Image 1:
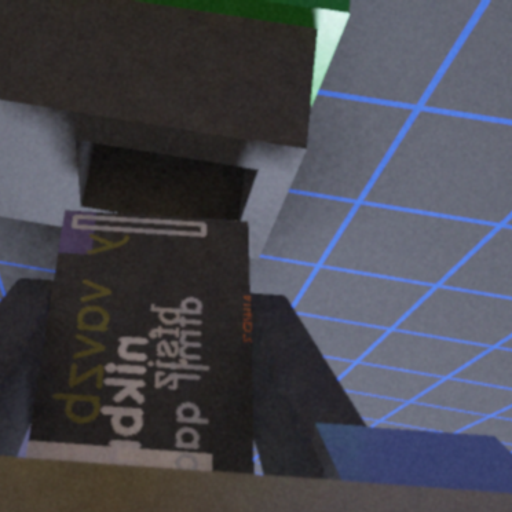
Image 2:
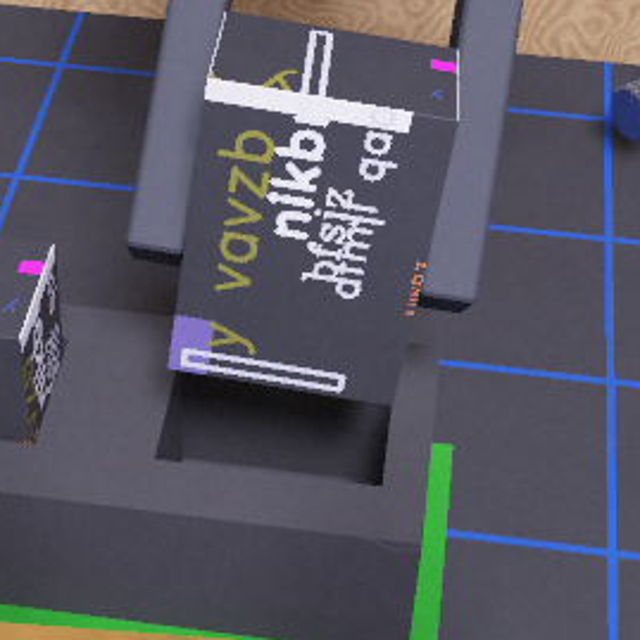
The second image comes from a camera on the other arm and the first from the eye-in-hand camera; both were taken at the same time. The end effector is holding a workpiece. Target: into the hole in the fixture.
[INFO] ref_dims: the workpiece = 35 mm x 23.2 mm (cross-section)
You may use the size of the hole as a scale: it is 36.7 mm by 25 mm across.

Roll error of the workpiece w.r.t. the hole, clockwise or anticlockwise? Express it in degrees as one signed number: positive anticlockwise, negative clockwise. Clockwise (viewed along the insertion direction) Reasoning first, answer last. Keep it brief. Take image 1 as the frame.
Across its leading end, its midline runs from (68, 246) to (239, 257)
Matched to the hole, that would run from (68, 244) to (238, 259)
So it's rolled about 2° anticlockwise
Final answer: 2
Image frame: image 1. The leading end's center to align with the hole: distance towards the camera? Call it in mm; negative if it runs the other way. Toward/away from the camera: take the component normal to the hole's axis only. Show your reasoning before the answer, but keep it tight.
Image 1: leading end at (153, 252), hole at (162, 189)
Image 2: leading end at (285, 345), hole at (277, 416)
Let g be the gap along the axis, d the offset away from image 1's camera, and s the offset to the right in image 1
s ≈ 0.7 mm
In image 1 it looks 12.6 mm out along the axis: 0.84 g + 0.55 d = 12.6
In image 2 it looks 11.4 mm out along the axis: 0.69 g - 0.72 d - 0.1 s = 11.4
Solving: g = 15.6 mm, d = -1.0 mm
Final answer: -1.0
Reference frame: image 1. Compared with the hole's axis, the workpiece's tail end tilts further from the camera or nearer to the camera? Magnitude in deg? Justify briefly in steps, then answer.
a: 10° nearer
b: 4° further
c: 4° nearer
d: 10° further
If it were straight, the workpiece would be seen about 62° from end-on
It's seen about 52° from end-on
Its tail end leans 62 - 52 = 10° nearer to the camera, so its leading end points further from the camera
Final answer: a
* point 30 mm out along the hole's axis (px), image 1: (138, 316)
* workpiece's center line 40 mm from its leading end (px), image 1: (141, 434)
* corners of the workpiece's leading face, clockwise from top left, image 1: (64, 209), (248, 220), (231, 289), (72, 279)
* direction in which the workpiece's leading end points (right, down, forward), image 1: [0.07, -0.86, 0.51]
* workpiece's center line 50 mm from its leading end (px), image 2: (337, 64)
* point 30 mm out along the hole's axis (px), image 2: (283, 282)
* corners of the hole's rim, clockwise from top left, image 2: (181, 351), (395, 376), (382, 486), (154, 459)
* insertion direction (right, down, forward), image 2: [-0.01, 0.73, 0.68]
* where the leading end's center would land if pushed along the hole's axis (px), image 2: (282, 412)
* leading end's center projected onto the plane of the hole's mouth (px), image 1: (165, 187)
